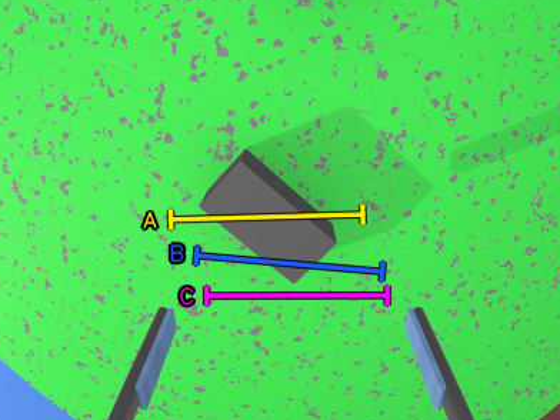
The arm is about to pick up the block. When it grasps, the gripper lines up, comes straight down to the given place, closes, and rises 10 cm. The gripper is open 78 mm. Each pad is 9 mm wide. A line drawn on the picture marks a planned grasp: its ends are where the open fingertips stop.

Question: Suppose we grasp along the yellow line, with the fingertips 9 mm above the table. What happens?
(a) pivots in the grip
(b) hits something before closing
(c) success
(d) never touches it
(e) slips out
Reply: c
